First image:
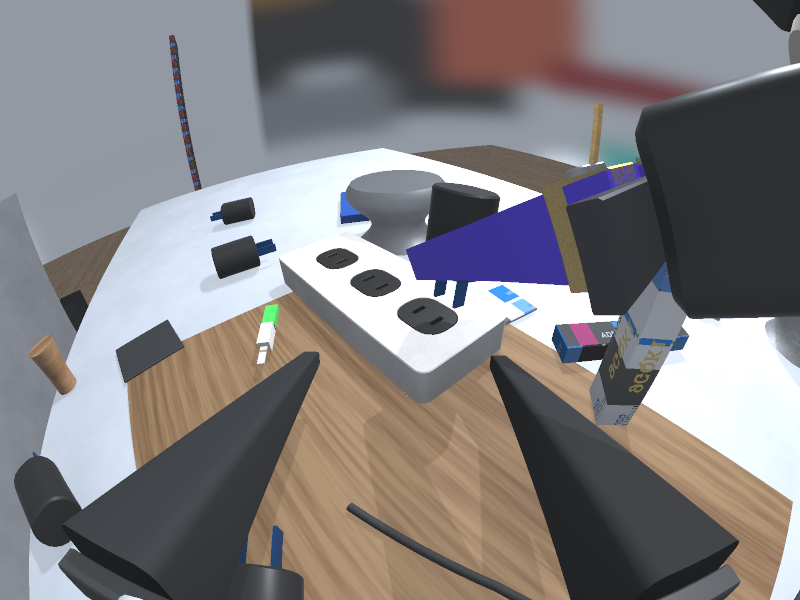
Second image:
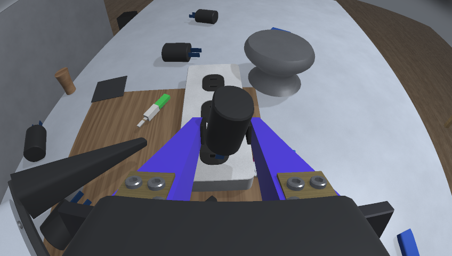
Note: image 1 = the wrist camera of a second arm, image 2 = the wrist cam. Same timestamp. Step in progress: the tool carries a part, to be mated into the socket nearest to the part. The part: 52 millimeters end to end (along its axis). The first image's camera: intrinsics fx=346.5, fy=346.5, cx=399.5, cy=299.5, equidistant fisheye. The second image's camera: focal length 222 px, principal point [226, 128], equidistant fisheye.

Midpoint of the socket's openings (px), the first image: [427, 314]
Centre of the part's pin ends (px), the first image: [448, 301]
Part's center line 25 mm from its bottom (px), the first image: [456, 250]
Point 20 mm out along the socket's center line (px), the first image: [426, 279]
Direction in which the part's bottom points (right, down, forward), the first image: [-0.09, 0.88, 0.46]
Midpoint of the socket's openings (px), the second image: [214, 148]
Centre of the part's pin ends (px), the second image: [219, 151]
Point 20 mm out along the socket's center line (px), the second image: [213, 133]
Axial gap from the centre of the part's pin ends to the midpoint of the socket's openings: 11 mm
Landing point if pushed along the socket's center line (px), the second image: [219, 159]
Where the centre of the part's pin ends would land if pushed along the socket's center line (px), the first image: [447, 320]
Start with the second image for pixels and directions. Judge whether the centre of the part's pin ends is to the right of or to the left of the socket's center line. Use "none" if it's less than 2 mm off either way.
Right
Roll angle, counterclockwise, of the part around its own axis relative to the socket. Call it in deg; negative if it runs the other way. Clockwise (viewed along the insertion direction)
-3
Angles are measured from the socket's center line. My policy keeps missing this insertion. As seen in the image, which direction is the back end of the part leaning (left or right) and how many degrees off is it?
Right, 11 degrees
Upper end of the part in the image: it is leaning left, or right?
right
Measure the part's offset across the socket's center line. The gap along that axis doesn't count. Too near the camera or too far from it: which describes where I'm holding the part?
Too near the camera.
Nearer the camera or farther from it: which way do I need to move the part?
Farther from it.
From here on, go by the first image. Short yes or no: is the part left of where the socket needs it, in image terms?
No
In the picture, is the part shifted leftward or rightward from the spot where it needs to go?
It's shifted rightward.
